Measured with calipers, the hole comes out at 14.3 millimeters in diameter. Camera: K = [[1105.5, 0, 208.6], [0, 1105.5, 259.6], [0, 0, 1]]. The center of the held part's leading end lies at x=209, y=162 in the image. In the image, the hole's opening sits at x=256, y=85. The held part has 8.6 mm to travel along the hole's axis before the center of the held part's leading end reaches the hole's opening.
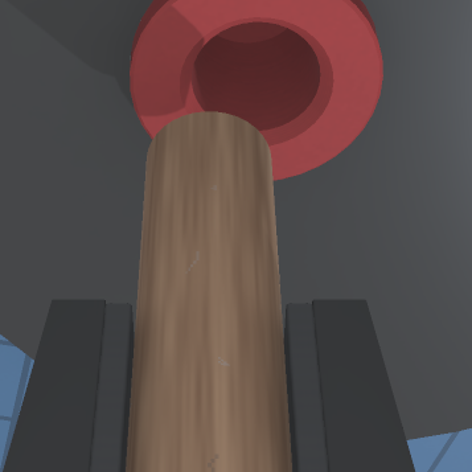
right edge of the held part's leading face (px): x=271, y=160
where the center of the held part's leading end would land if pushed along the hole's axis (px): x=208, y=115

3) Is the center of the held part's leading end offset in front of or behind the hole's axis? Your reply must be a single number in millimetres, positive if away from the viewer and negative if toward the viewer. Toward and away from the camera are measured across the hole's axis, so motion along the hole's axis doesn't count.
3.7

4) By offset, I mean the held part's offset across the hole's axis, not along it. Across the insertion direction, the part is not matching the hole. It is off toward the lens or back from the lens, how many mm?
Back from the lens, 3.7 mm.

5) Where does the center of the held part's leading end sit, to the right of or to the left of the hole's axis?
left

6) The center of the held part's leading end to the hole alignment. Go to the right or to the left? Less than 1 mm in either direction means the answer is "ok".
right
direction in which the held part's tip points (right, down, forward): [0.00, -0.68, 0.73]
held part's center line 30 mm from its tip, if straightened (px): x=213, y=375

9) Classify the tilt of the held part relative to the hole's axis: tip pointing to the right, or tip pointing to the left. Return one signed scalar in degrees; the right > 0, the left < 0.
1

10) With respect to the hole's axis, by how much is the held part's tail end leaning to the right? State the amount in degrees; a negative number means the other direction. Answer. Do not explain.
-1
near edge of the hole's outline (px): x=254, y=28
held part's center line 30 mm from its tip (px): x=209, y=376

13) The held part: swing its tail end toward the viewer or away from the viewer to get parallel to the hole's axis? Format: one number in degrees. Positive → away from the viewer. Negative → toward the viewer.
0
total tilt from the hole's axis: 1°
